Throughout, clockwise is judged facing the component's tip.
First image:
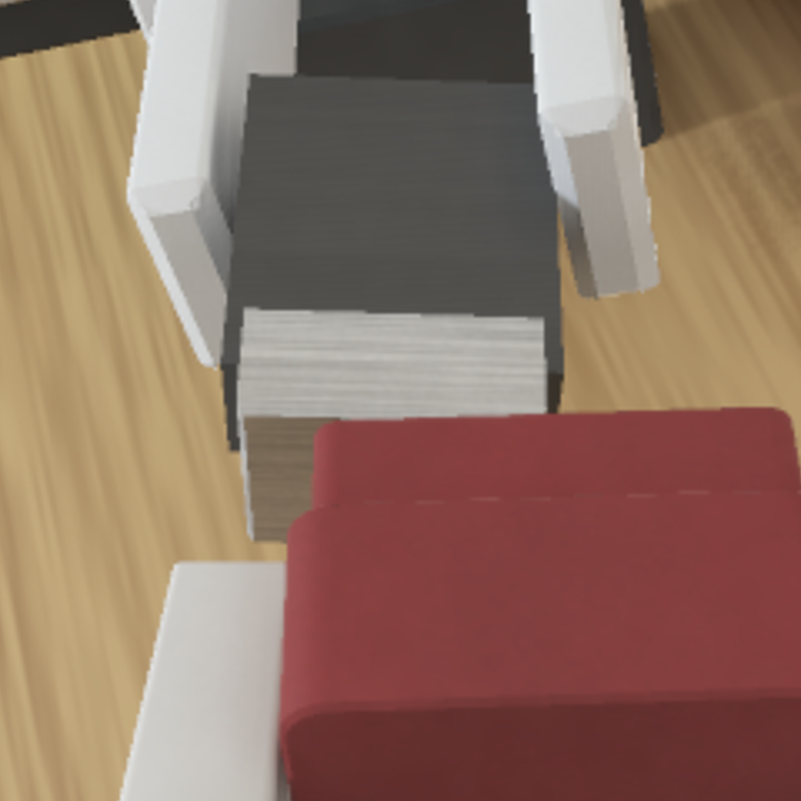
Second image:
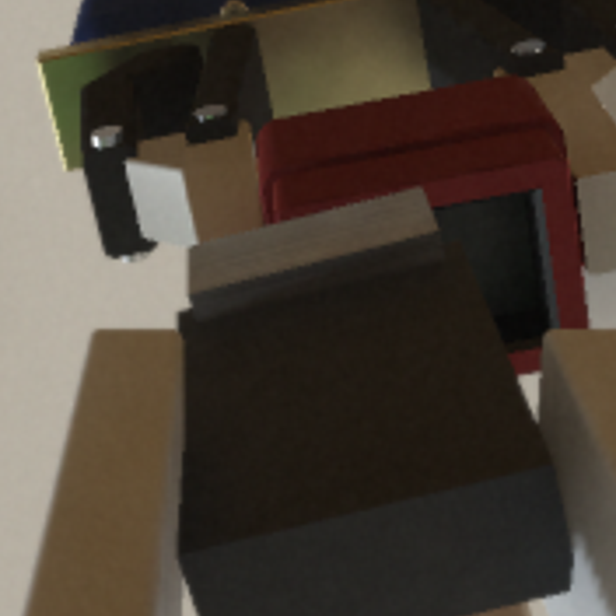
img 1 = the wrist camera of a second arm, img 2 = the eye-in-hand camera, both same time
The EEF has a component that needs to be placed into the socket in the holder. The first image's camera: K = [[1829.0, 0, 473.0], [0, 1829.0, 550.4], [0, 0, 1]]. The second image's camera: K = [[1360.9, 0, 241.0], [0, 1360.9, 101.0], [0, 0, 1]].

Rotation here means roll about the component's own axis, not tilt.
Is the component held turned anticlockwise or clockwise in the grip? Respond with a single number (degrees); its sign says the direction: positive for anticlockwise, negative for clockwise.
-15
